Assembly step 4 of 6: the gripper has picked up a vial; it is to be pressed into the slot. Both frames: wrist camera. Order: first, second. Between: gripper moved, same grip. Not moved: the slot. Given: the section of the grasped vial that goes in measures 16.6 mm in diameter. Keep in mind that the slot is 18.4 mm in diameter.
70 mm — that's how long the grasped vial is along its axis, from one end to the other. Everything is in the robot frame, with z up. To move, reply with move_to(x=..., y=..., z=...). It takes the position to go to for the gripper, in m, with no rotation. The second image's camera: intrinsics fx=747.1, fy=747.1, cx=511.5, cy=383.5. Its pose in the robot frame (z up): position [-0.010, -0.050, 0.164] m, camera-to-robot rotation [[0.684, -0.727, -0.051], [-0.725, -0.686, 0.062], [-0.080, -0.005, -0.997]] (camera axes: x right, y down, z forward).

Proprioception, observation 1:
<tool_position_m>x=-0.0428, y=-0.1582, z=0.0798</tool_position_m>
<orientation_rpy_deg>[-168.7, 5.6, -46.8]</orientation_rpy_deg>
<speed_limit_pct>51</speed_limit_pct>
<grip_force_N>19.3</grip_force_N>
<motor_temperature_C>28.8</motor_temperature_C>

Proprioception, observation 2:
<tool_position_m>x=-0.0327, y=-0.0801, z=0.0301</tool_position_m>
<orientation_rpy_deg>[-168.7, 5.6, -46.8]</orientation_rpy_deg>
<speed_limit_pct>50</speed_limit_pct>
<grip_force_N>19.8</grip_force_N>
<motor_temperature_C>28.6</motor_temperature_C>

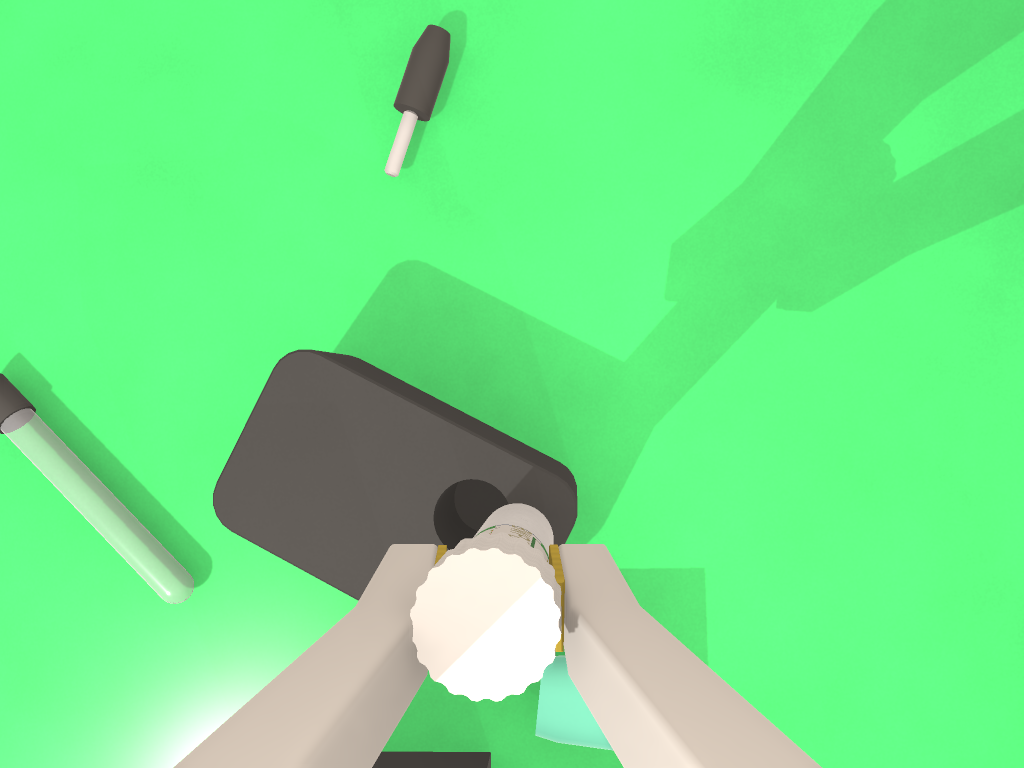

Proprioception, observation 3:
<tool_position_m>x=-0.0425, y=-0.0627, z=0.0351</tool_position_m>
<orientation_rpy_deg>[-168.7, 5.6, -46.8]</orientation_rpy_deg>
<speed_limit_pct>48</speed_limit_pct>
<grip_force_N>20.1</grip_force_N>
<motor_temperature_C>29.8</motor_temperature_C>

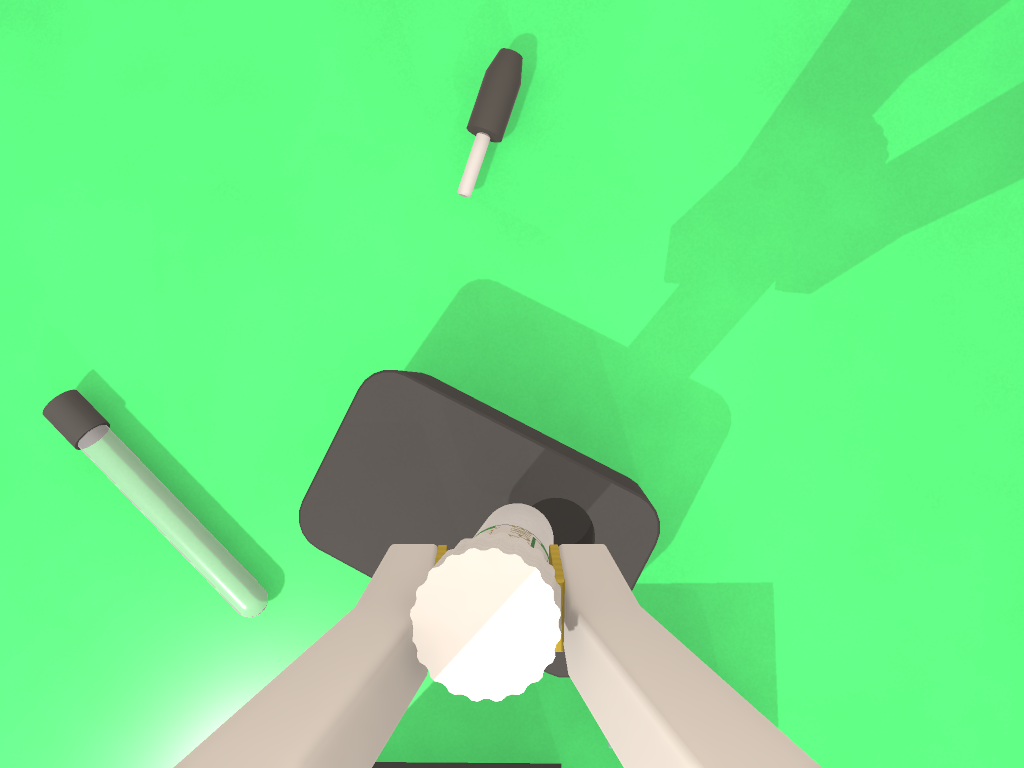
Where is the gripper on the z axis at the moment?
0.0351 m
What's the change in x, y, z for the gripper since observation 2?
x=-0.0098, y=0.0174, z=0.0050
